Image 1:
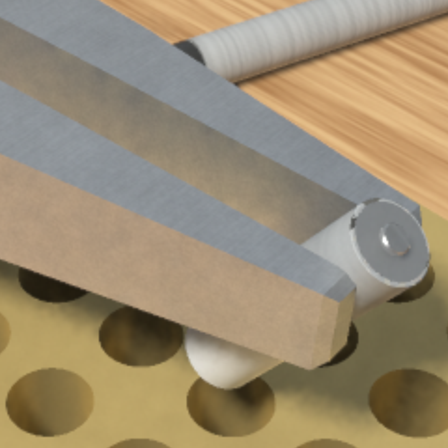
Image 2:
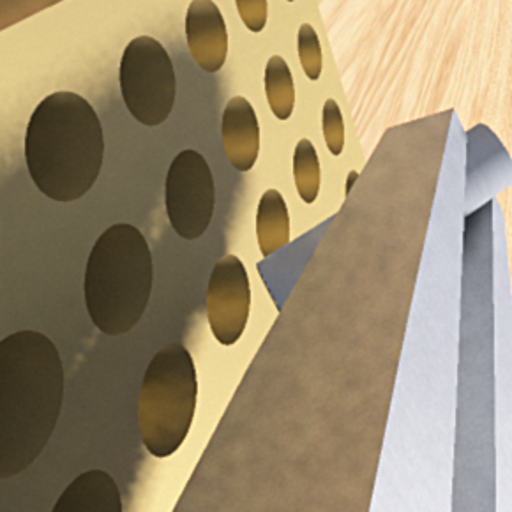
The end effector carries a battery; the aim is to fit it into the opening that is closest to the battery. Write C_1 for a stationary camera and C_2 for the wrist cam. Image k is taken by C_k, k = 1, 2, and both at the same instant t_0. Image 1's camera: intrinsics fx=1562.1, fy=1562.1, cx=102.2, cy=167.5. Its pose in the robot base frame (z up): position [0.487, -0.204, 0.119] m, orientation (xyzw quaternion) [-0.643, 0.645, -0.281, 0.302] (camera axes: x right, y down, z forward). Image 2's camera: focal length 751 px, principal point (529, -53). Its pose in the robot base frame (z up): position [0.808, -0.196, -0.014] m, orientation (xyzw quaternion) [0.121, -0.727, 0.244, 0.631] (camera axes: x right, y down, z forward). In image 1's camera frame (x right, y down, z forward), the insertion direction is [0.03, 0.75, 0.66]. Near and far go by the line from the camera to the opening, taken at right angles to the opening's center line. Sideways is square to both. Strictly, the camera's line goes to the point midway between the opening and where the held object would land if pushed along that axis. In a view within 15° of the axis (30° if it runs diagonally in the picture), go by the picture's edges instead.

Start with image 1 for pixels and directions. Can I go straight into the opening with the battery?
No. Tilt the battery's back end 30° to the left and 19° further from the camera, pivoting on its tip. Move the battery 2.2 mm to the right and 3.0 mm nearer to the camera. Then slide it straight in.
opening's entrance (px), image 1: (231, 402)
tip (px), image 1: (220, 349)
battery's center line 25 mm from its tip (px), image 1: (299, 299)
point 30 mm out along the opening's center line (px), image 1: (235, 282)
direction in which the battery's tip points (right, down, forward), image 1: [-0.45, 0.41, 0.79]
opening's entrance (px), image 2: (229, 298)
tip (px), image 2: (272, 299)
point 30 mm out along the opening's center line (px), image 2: (383, 272)
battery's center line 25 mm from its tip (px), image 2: (393, 220)
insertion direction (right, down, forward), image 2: [-0.98, 0.20, 0.09]
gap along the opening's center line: 10.1 mm
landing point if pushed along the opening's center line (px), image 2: (220, 308)
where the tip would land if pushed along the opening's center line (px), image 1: (219, 388)

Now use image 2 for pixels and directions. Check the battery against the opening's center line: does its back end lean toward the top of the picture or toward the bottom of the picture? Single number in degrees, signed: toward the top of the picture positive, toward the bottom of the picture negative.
25

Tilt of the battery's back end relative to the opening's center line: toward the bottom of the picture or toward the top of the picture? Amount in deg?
25° up
